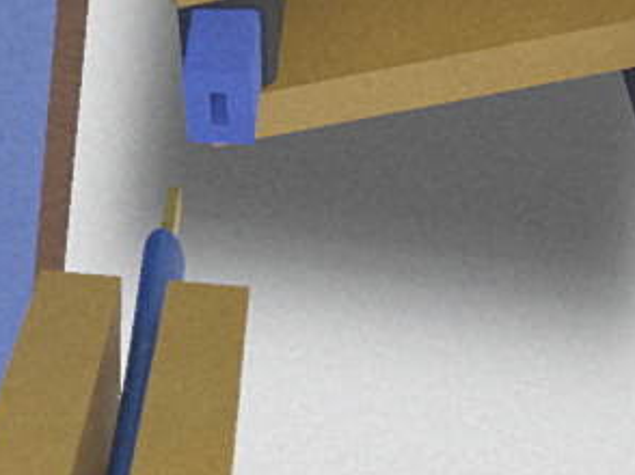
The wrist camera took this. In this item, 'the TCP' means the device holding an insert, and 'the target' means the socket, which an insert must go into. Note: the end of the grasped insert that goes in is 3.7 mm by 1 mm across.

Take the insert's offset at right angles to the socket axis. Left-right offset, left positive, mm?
3 mm
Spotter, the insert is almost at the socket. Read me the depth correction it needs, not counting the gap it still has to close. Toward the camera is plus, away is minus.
-3 mm
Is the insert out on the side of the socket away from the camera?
No
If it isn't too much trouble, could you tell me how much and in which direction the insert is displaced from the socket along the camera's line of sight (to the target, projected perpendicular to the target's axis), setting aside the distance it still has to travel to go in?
3 mm toward the camera
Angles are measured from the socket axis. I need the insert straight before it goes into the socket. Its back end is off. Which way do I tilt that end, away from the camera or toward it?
Toward the camera.
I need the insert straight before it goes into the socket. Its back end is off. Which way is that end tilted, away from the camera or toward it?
Away from the camera.
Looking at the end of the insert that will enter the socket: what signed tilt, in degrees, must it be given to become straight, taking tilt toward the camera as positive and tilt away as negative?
-4°
